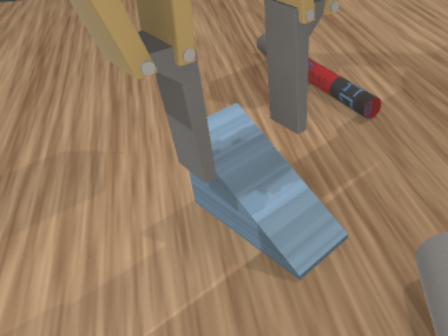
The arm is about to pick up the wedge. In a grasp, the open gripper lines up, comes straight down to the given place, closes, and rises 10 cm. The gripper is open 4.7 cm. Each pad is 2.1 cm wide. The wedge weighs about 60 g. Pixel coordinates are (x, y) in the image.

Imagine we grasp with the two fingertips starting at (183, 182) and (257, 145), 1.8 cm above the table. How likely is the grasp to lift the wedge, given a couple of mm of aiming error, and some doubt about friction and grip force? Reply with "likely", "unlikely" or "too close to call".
likely
